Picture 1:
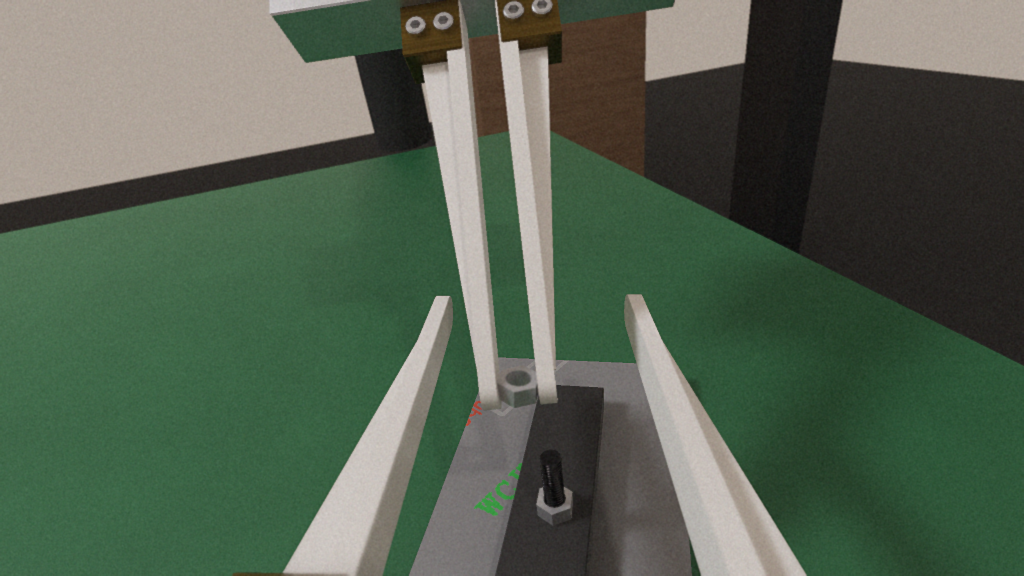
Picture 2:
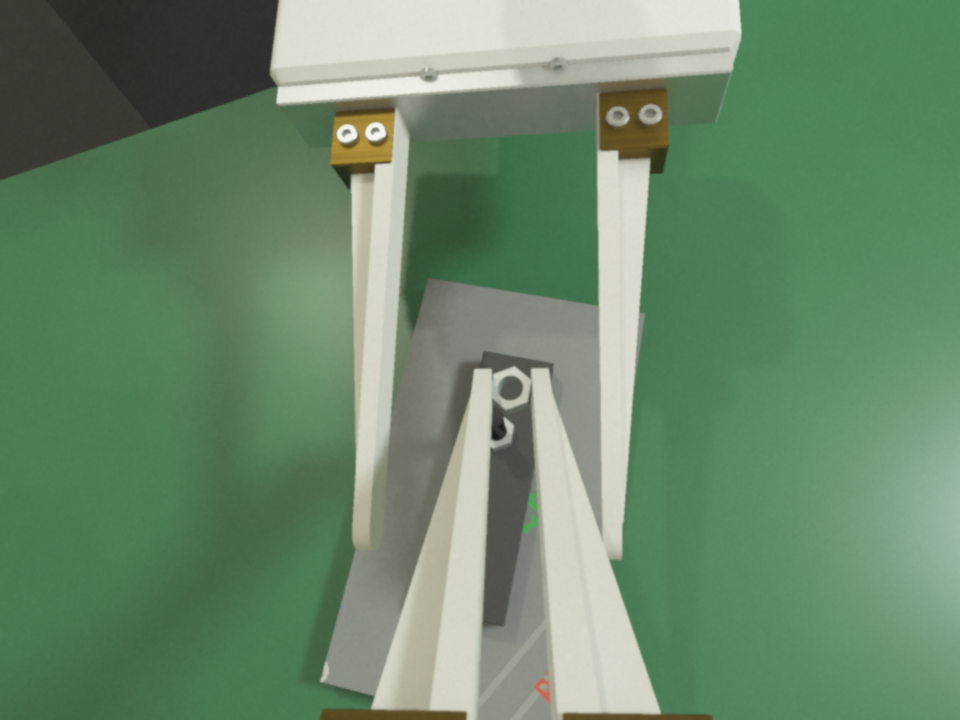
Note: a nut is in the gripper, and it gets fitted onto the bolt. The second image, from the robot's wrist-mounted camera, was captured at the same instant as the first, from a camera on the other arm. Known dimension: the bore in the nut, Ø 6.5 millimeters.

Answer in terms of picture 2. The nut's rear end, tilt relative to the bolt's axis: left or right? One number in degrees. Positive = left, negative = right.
6

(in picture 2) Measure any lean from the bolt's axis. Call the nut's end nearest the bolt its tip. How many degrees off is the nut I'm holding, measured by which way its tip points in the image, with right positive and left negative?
6°
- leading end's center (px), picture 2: (512, 393)
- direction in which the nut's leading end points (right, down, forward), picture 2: [0.18, 0.29, 0.94]
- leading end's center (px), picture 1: (518, 394)
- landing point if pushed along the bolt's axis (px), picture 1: (527, 459)
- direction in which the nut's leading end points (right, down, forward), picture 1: [0.01, 0.89, 0.46]
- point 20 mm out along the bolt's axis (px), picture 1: (544, 401)
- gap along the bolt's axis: 23.0 mm
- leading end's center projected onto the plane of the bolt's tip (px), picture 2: (515, 416)
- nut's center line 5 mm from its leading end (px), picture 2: (510, 388)
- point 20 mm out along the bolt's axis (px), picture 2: (488, 397)

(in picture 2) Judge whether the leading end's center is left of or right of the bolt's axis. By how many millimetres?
6.3 mm right

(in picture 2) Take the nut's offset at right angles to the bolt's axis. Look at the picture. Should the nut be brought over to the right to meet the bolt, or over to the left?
left
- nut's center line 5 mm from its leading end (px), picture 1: (518, 378)
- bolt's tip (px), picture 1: (550, 457)
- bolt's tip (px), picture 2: (493, 417)
